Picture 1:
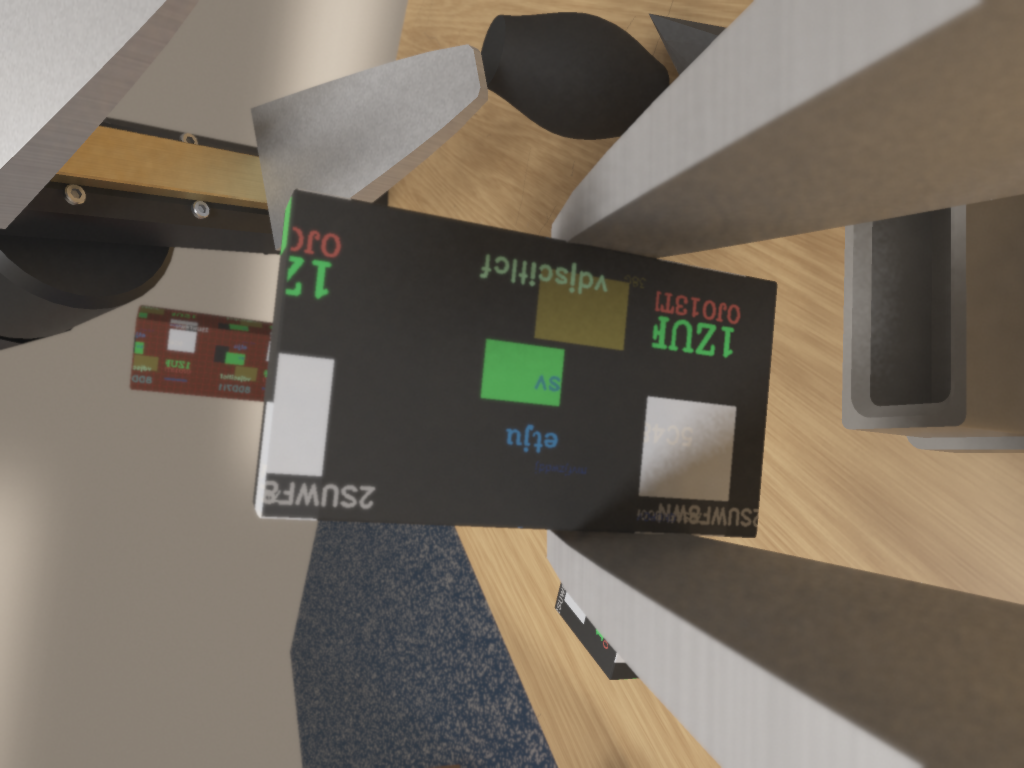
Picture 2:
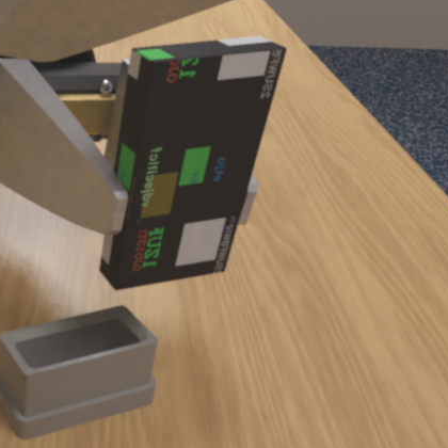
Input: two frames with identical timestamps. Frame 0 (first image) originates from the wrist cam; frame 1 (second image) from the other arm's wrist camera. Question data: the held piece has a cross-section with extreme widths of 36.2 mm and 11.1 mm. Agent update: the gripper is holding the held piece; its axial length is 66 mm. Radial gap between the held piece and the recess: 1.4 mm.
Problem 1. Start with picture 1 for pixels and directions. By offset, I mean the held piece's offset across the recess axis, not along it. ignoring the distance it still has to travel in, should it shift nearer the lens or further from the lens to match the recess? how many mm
nearer the lens, 1 mm

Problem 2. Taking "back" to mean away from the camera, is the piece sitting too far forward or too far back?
too far back

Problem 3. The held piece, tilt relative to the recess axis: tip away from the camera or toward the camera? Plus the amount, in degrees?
2° toward

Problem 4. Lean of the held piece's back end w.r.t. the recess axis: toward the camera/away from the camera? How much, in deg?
2° away

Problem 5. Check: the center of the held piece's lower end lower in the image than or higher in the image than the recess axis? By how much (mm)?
23 mm lower

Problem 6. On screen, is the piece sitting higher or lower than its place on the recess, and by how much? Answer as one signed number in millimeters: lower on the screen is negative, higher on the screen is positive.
-23 mm

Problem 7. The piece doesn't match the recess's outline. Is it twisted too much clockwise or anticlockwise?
clockwise

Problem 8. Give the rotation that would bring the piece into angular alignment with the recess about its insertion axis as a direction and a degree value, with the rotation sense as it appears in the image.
anticlockwise 4 deg

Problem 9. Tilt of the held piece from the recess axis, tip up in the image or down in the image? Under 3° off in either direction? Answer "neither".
neither

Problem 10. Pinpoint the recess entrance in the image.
(900, 277)

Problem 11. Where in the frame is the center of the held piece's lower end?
(743, 408)

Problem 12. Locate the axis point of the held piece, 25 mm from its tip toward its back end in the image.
(591, 390)

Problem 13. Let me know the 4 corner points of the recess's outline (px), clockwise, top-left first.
(864, 171), (942, 140), (941, 400), (860, 405)

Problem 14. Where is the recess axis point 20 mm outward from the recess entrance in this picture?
(802, 255)

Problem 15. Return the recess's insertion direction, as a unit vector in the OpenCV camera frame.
[0.91, 0.11, 0.40]

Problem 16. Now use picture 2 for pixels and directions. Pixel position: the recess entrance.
(78, 337)

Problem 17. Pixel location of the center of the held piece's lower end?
(161, 271)

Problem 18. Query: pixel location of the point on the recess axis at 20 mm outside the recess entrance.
(83, 285)

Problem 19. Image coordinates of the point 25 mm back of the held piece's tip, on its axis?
(177, 198)

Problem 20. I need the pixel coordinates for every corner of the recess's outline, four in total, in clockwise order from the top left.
(13, 338), (119, 312), (143, 337), (31, 365)

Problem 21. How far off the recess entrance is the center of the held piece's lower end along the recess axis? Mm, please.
24 mm

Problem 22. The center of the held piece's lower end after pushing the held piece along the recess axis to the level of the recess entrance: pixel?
(150, 334)

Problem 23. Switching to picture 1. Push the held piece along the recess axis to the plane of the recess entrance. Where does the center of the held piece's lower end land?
(862, 422)

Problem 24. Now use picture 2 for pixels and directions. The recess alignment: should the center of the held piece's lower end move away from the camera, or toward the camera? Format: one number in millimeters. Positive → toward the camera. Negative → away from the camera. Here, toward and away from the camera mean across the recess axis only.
8
